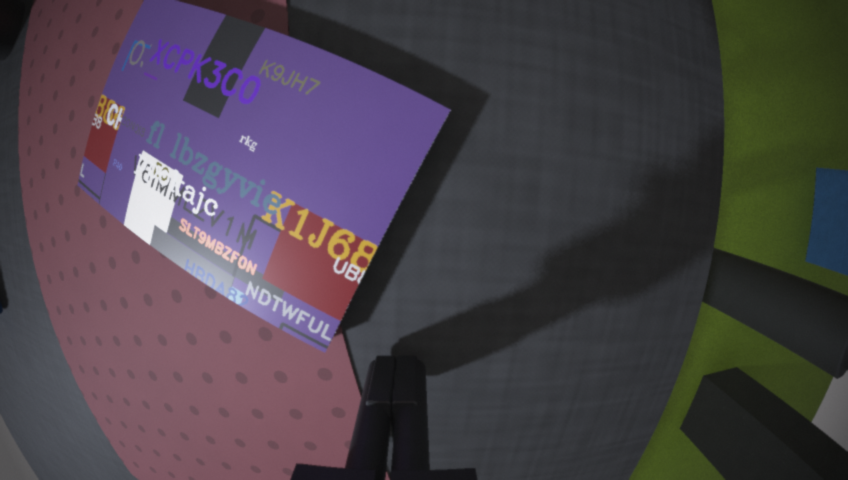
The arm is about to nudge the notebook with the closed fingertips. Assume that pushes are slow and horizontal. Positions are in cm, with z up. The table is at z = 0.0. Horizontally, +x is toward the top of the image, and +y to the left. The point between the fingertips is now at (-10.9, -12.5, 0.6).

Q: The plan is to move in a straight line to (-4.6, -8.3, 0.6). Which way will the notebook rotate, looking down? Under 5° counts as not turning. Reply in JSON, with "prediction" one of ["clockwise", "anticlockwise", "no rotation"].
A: {"prediction": "no rotation"}
